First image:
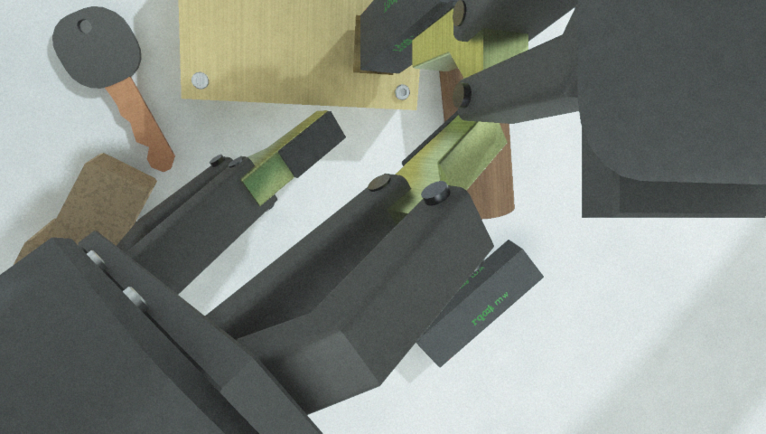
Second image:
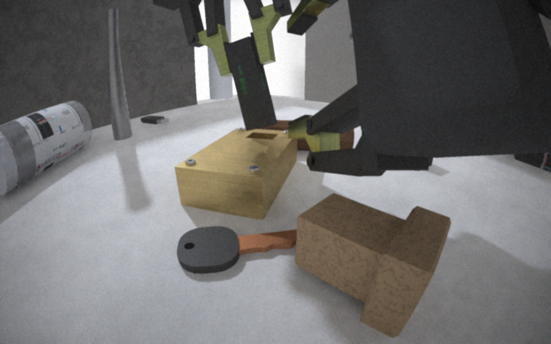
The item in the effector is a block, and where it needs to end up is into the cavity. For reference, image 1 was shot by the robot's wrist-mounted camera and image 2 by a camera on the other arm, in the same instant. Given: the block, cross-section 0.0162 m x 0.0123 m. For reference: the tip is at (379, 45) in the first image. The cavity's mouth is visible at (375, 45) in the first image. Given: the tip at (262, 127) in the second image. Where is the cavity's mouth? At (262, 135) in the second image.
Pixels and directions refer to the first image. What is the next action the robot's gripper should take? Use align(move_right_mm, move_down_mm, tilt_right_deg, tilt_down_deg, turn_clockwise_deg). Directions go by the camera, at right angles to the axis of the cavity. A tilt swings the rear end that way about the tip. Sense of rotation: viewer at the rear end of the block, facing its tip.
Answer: align(-0.2, 0.0, -7, 15, -1)
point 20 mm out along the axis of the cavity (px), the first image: (390, 43)
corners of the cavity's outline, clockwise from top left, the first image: (355, 14), (397, 18), (393, 75), (353, 72)
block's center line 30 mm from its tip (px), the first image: (418, 9)
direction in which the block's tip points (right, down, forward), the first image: [-0.34, 0.00, 0.94]
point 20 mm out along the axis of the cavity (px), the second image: (261, 103)
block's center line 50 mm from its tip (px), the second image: (243, 48)
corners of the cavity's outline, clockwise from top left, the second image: (245, 137), (252, 132), (278, 134), (272, 139)
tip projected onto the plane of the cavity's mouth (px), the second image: (262, 135)
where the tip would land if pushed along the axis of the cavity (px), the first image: (375, 45)
